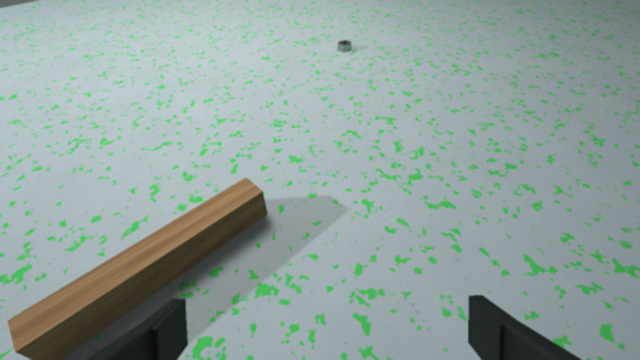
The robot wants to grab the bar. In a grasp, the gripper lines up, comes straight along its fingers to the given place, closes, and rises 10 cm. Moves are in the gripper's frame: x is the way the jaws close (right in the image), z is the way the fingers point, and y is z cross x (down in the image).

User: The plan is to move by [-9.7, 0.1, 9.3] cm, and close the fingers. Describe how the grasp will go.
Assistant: It's held firmly, and lifts cleanly.
